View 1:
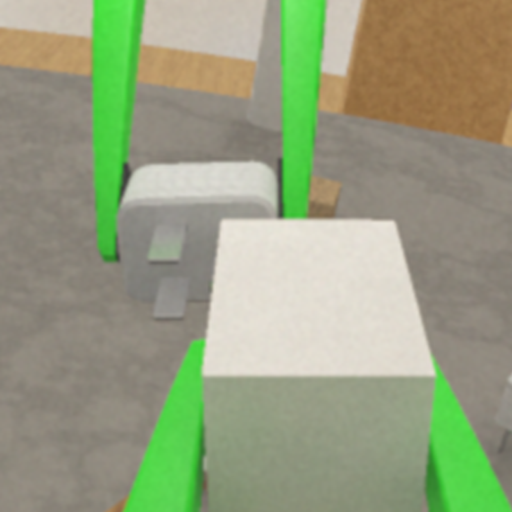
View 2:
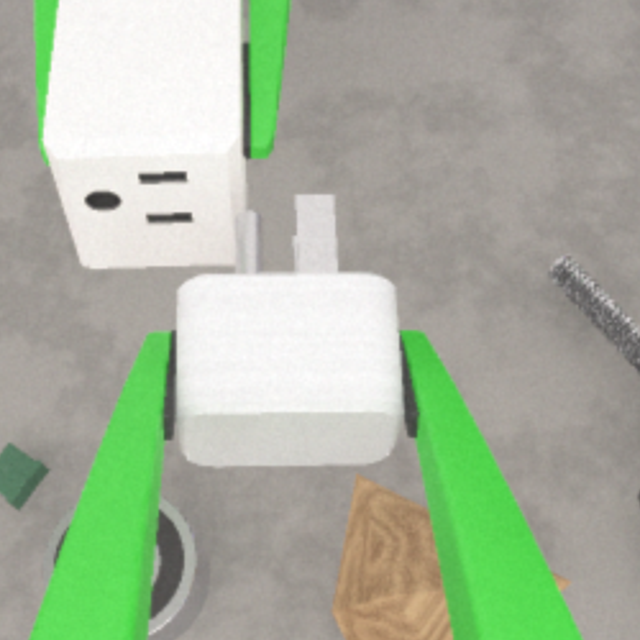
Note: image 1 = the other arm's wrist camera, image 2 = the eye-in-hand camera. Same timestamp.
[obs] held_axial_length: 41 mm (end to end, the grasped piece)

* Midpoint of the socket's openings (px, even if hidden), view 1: (318, 287)
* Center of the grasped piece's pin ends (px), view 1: (191, 290)
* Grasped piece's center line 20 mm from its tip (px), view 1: (198, 248)
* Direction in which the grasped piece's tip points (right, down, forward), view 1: [0.00, 0.52, -0.85]
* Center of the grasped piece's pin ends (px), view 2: (282, 216)
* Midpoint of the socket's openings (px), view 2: (136, 199)
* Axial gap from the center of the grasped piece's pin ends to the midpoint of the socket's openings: 3.0 mm
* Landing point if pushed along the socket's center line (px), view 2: (282, 201)
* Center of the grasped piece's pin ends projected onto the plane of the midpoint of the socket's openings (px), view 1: (190, 296)

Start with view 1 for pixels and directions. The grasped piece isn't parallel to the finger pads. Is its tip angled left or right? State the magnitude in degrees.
0°

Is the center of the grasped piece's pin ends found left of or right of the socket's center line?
Left

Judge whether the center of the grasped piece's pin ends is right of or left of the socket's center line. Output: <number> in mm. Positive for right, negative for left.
-25.0

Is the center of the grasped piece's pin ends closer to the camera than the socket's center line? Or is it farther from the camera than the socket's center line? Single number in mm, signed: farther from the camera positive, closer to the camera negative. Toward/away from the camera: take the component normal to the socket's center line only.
3.2
